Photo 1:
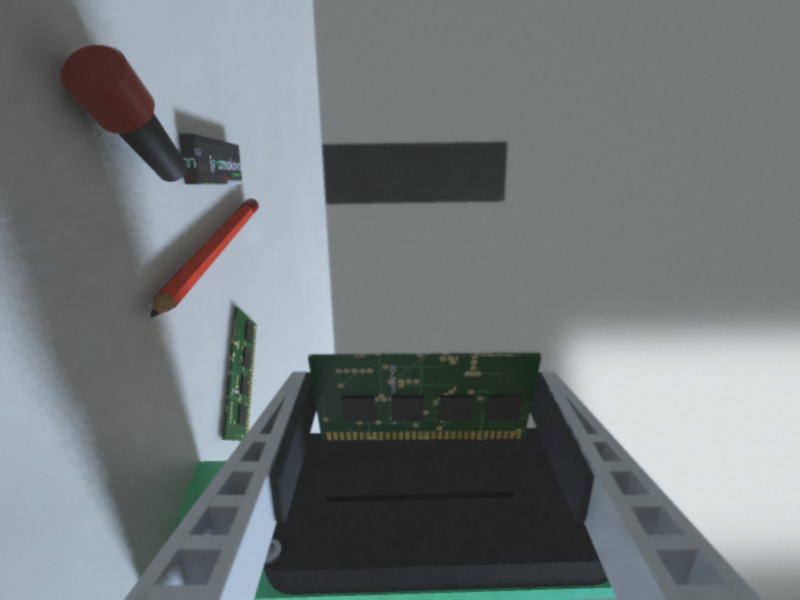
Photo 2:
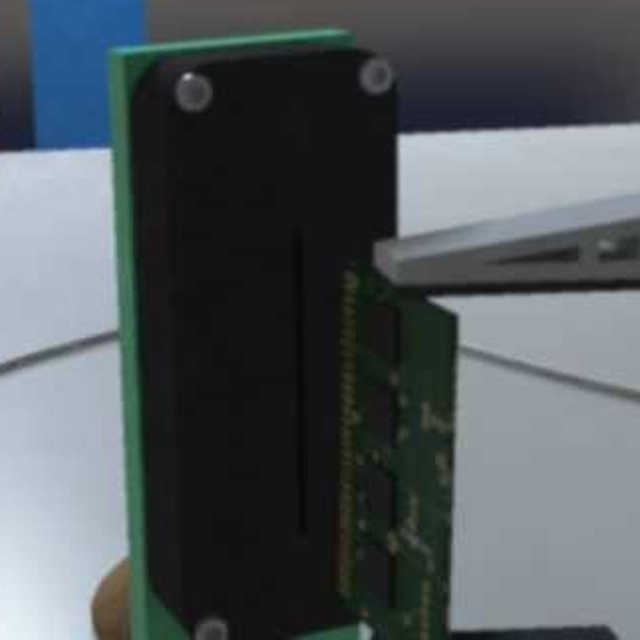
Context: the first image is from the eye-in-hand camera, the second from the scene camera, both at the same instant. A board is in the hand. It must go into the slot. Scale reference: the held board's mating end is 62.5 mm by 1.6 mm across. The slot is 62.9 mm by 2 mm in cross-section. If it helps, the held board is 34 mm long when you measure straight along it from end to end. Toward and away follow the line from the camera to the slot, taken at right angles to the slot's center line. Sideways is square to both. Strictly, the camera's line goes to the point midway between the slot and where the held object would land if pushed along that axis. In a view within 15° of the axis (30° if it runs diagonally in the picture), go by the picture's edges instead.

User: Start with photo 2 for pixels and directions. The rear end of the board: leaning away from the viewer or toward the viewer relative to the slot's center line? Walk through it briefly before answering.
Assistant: If it were straight, the board would be seen about 36° from end-on
It's seen about 34° from end-on
Its rear end leans 36 - 34 = 2° toward the viewer, so its leading end points away from the viewer
Answer: toward
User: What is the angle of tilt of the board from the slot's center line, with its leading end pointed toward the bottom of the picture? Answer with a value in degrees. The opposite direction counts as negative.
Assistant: -2
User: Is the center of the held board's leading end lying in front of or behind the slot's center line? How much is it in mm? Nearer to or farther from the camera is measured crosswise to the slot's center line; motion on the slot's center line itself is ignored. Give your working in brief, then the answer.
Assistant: Photo 2: leading end at (345, 433), slot at (300, 386)
Photo 1: leading end at (422, 437), slot at (421, 496)
Let g be the gap along the axis, d the offset away from photo 2's camera, and s the offset downward in photo 2
s ≈ 2.8 mm
In photo 2 it looks 10.8 mm out along the axis: 0.55 g + 0.83 d - 0.01 s = 10.8
In photo 1 it looks 16.8 mm out along the axis: 0.49 g - 0.74 d + 0.46 s = 16.8
Solving: g = 25.7 mm, d = -4.0 mm
Answer: 4.0 mm in front
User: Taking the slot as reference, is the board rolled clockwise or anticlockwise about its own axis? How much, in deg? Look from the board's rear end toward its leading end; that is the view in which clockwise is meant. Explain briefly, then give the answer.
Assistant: Across its leading end, its midline runs from (342, 592) to (348, 268)
Matched to the slot, that would run from (347, 592) to (343, 268)
So it's rolled about 2° clockwise
Answer: 2 degrees clockwise
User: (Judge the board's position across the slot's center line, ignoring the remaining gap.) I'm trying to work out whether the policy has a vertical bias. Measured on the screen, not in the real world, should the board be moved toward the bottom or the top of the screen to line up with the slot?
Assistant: Top
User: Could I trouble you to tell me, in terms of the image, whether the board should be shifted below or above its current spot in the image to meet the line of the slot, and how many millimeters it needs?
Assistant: Above, 2.8 mm
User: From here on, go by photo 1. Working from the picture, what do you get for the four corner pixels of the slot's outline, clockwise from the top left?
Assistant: (329, 496), (512, 491), (513, 497), (328, 502)
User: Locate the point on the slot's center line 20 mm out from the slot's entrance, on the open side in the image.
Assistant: (422, 462)
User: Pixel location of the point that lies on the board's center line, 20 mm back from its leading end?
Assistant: (423, 392)
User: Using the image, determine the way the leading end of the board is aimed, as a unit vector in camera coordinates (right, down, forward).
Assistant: [0.01, 0.82, 0.57]
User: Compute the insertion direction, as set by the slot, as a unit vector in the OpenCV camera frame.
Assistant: [0.00, 0.79, 0.61]
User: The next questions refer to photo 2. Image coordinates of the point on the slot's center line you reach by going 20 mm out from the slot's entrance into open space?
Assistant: (353, 420)
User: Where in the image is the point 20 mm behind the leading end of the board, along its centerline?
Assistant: (402, 476)
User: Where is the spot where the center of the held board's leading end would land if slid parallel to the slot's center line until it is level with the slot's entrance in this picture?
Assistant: (277, 389)
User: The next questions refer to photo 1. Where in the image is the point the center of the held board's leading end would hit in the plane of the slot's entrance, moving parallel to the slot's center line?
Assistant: (420, 483)
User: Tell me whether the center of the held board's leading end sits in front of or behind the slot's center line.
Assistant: behind
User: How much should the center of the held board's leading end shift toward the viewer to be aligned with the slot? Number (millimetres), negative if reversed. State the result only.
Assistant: 4.9
